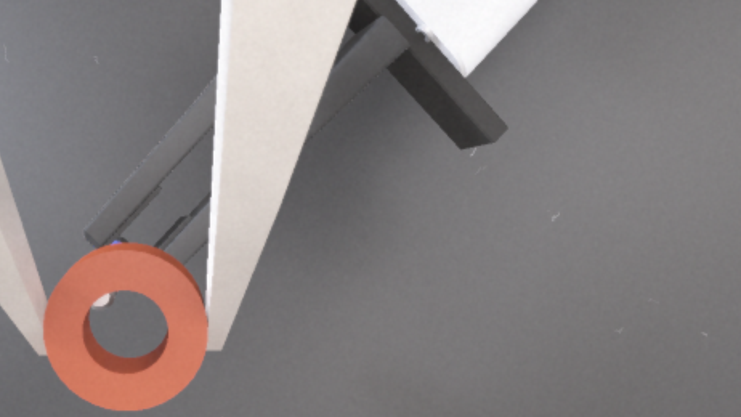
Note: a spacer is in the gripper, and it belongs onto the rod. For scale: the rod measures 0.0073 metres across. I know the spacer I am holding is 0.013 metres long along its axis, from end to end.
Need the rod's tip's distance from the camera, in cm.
17.6 cm

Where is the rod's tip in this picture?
(98, 296)

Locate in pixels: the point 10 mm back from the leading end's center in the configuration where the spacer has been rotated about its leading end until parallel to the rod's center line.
(126, 330)

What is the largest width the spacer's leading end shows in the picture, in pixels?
153 px

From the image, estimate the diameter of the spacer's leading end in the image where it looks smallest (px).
148 px

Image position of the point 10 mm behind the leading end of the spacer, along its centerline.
(126, 329)

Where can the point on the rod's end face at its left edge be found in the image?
(88, 296)

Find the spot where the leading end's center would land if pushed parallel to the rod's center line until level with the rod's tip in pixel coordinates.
(129, 315)

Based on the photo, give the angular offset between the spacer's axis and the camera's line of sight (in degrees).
13 degrees

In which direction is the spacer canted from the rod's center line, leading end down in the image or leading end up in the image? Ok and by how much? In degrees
Down, 2 degrees

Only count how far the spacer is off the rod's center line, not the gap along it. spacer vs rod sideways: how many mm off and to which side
7.1 mm, right

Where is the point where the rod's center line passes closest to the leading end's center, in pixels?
(97, 300)

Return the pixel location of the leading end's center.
(129, 319)

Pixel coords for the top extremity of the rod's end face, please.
(98, 285)

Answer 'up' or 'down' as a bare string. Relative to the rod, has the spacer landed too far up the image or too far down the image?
down

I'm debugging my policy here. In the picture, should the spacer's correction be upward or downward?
Upward

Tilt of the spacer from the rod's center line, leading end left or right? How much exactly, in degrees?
Right, 1 degree
